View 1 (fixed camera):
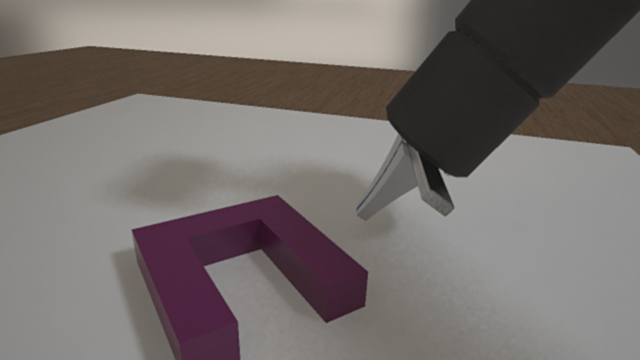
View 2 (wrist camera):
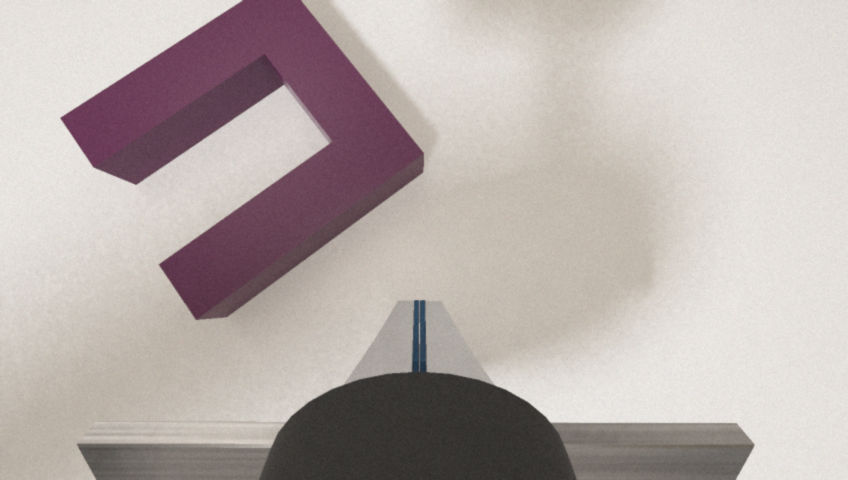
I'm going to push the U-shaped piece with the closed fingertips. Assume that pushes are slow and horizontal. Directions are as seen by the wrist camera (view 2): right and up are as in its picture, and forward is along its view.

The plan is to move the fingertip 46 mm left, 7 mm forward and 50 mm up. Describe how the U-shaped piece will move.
It slides along with almost no turn.

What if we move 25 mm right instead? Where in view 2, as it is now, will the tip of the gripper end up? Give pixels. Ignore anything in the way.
(495, 308)

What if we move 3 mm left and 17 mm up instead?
(409, 256)

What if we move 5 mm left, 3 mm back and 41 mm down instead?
(403, 436)
